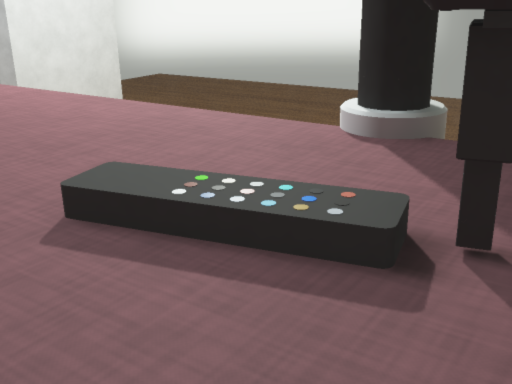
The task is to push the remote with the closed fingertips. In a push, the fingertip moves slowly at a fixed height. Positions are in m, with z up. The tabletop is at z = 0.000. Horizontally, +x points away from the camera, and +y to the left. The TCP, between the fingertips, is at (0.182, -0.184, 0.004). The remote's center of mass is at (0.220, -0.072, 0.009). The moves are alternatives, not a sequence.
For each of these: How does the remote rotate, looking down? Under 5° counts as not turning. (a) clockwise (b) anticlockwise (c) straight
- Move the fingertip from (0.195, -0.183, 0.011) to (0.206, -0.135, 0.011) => c
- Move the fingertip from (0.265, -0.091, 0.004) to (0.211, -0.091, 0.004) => a
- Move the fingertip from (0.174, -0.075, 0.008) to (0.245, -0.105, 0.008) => b
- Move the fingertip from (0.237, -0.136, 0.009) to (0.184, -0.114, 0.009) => a
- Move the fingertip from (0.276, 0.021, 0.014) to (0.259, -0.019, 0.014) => c
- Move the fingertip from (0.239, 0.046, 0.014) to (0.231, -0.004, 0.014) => c
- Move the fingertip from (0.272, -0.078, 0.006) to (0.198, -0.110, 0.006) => a
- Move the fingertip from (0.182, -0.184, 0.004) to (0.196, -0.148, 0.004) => c
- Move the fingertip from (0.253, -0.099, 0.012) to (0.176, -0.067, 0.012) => a
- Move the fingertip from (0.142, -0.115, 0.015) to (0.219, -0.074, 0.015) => b
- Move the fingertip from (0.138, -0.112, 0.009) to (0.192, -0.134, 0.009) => b
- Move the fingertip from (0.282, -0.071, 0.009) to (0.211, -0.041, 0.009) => b
